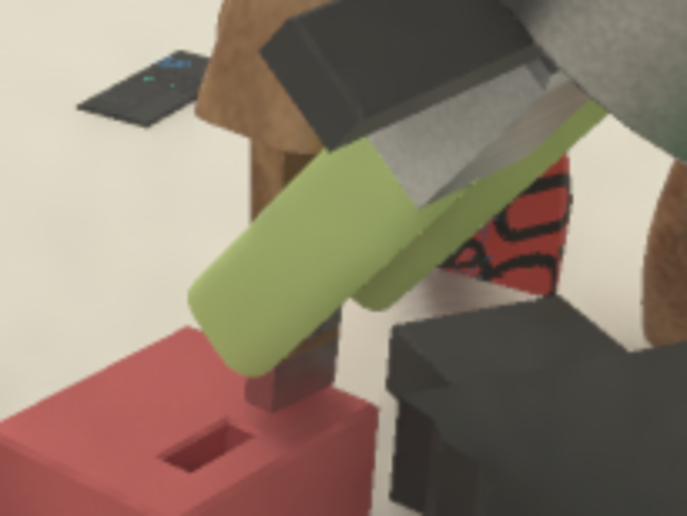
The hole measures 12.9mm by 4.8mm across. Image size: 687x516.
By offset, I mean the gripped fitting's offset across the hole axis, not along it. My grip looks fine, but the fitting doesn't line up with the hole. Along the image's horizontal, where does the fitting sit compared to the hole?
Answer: To the right of it.
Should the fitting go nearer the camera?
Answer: Yes
